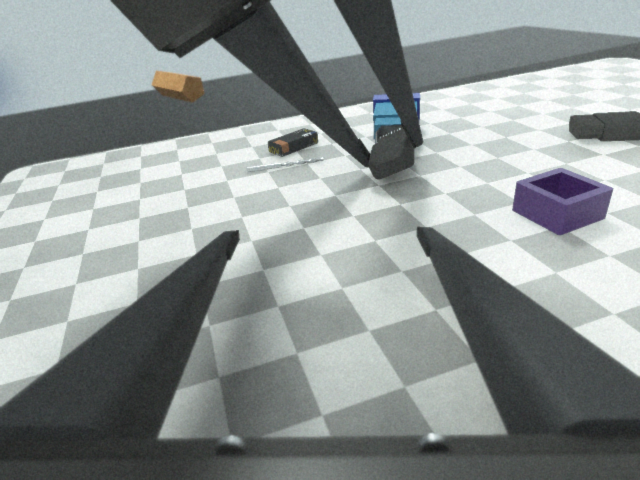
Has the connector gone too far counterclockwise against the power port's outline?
Yes
